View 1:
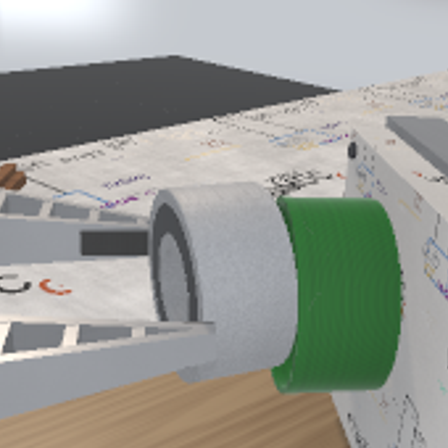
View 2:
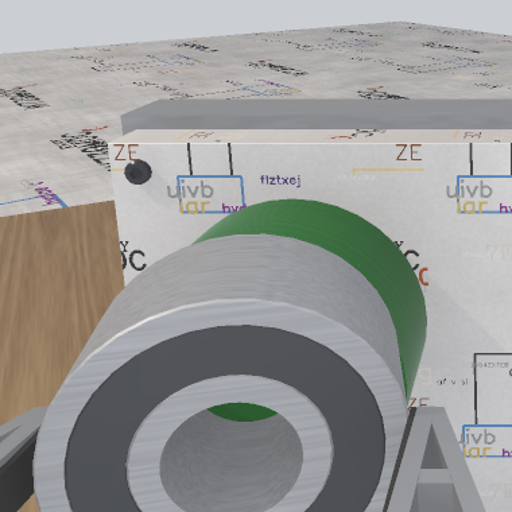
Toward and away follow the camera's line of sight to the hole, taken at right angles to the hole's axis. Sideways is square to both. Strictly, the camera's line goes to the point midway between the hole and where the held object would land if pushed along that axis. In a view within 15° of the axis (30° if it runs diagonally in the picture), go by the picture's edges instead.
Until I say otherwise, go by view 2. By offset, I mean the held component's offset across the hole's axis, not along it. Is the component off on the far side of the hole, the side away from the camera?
No
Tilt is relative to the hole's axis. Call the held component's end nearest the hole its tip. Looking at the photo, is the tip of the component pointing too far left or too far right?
It's pointing too far left.
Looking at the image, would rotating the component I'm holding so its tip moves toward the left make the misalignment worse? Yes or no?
Yes
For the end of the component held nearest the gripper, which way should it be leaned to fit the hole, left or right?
left
